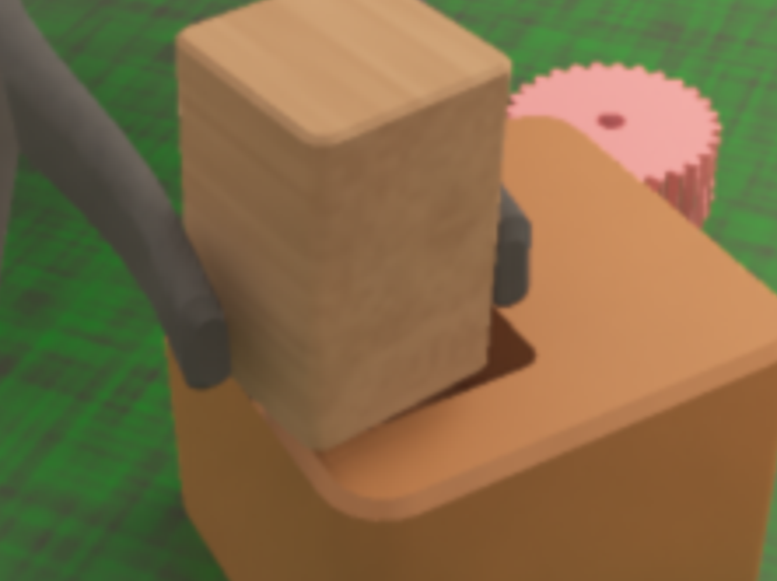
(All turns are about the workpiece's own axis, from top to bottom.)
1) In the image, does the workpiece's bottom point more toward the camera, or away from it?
Away
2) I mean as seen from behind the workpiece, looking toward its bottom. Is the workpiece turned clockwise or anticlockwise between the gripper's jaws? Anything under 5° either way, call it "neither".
Anticlockwise
